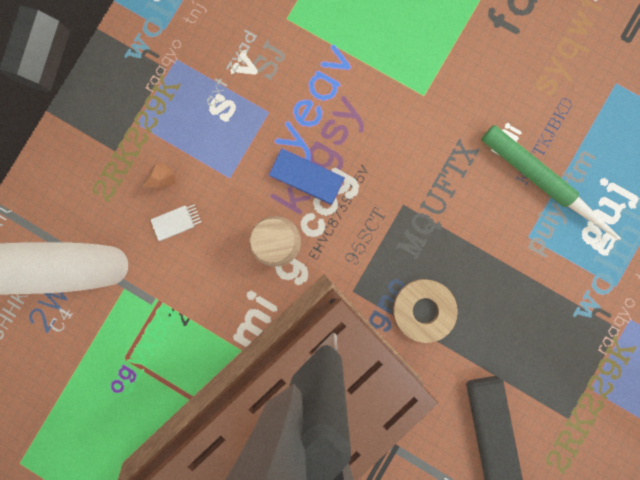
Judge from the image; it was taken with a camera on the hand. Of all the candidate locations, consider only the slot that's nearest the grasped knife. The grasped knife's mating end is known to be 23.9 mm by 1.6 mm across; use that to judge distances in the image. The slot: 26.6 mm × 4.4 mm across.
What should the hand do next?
Swing the grasped knife's tail end 5° to the right and 11° further from the camera, pivoting on its tip. Roll it 3° clockwise, as seen from its tail end. Move the grasped knife 0.58 cm to the right and 0.72 cm further from the camera. Then guide it straight in.

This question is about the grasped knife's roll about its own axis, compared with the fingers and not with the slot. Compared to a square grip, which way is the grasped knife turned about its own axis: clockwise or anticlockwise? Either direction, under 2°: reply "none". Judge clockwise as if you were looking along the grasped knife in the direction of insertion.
anticlockwise
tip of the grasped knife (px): [319, 347]
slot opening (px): [327, 339]
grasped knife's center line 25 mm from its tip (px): [317, 360]
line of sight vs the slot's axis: 22°
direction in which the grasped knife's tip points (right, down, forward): [0.03, 0.03, 1.00]
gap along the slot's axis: 2.39 cm
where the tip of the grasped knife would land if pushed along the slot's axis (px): [314, 332]
